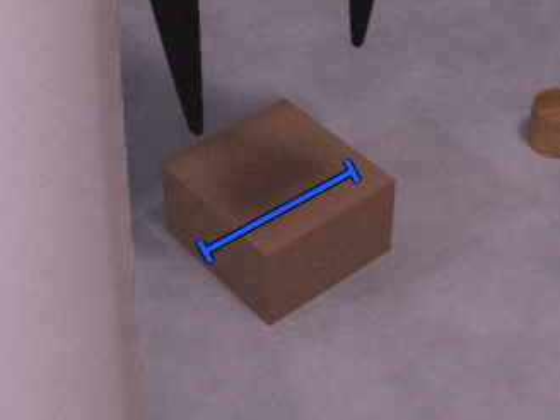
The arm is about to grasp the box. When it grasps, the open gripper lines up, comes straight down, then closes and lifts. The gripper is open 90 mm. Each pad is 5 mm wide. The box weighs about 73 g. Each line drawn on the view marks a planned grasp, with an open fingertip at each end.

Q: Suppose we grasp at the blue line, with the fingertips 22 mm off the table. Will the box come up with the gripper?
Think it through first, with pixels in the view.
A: Open fingertips: (205, 251) and (352, 171)
Way in: clear.
The fingers overlap it by 25 mm from their tips.
Width at the pads: 76 mm
Once gripped, the pads press on it head-on.
Weight: about 73 g
Center of mass: (277, 206), 3 mm horizontally from the middle of where it's gripped
The pads can hold that.
Answer: Yes
